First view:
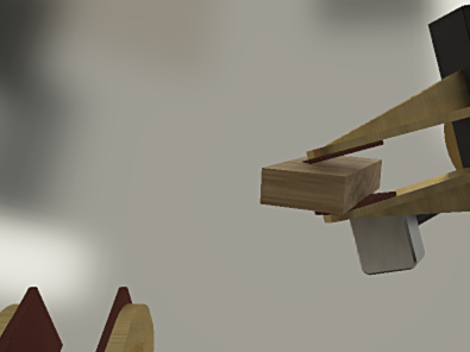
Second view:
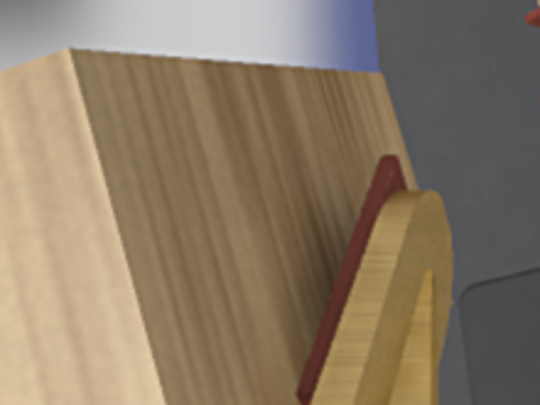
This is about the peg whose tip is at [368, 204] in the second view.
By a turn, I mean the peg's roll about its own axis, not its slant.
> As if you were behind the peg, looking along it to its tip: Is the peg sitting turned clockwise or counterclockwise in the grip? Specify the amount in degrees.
Counterclockwise, 19°

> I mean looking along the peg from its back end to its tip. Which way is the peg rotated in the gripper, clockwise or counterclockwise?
Counterclockwise

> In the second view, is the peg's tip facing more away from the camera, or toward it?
Away
